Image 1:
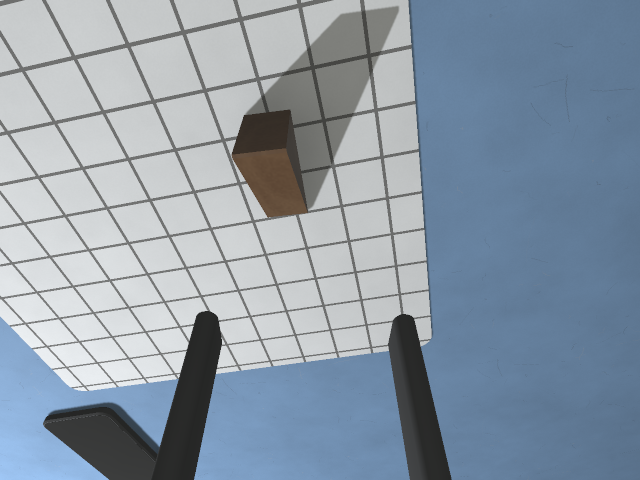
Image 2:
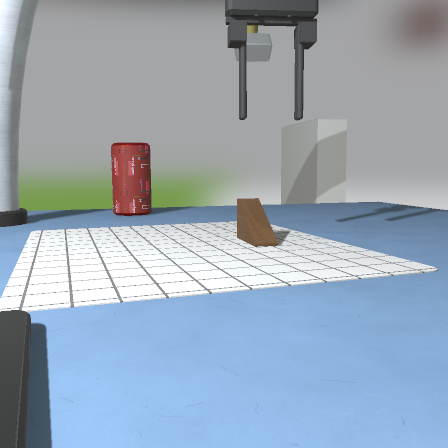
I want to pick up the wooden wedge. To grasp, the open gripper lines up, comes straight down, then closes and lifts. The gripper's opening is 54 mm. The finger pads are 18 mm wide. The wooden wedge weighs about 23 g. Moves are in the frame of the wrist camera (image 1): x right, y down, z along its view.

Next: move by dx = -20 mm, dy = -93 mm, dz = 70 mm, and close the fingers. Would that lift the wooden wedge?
No.

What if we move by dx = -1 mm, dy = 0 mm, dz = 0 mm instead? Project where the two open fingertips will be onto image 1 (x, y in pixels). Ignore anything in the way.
(217, 327) and (386, 329)

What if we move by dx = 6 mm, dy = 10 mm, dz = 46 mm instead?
(260, 328) and (387, 330)

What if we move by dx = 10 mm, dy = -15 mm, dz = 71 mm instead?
(274, 266) and (387, 268)
